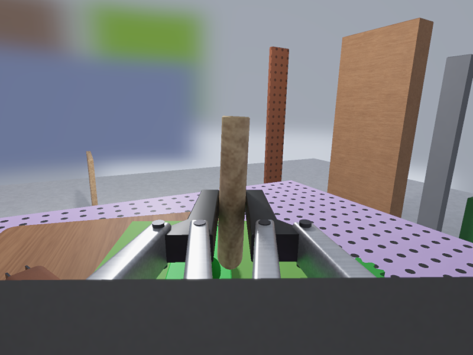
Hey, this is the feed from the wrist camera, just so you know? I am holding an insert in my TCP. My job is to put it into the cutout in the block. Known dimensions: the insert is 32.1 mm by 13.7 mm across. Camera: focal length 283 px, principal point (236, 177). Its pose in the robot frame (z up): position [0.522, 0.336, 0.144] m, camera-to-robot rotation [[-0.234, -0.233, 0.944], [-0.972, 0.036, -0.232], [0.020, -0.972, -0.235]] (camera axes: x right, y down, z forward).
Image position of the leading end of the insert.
(229, 254)

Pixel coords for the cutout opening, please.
(208, 270)

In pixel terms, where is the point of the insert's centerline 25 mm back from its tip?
(231, 210)

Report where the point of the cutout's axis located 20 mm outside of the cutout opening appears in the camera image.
(208, 238)

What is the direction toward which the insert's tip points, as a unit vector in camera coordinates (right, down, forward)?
[-0.04, 0.98, 0.21]

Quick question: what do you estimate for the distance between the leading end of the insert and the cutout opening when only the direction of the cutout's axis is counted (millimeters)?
14.7

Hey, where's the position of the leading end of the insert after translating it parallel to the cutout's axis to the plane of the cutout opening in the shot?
(229, 278)

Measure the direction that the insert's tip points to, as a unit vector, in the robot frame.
[-0.02, 0.03, -1.00]

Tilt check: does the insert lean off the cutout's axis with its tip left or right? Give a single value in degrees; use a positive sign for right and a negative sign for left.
-2

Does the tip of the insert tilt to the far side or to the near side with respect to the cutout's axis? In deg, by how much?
2° to the near side

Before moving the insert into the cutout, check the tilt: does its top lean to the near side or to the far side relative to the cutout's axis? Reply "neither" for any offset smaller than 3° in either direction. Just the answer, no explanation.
neither

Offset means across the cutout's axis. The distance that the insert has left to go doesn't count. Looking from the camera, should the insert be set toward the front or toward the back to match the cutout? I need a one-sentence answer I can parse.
It should be set toward the back.

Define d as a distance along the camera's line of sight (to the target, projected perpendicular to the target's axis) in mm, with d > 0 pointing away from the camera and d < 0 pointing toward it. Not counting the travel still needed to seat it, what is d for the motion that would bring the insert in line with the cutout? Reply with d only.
8.5

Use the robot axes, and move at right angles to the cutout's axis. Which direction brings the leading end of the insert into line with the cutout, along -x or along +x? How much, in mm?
10.5 mm +x

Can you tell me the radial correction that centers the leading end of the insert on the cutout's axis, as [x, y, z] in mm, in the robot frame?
[10.5, 10.3, 0.0]

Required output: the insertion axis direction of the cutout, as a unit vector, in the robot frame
[0.00, 0.00, -1.00]
